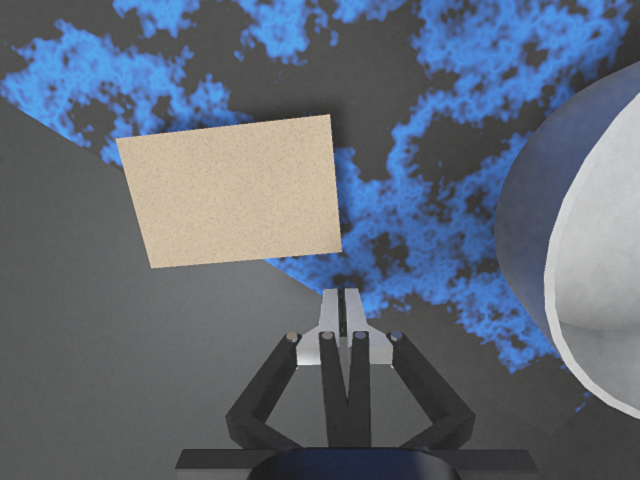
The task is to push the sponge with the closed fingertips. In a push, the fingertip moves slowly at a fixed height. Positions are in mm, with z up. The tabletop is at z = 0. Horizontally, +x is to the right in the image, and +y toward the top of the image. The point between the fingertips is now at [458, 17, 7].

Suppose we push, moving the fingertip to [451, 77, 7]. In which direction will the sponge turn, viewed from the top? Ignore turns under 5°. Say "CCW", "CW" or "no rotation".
CCW
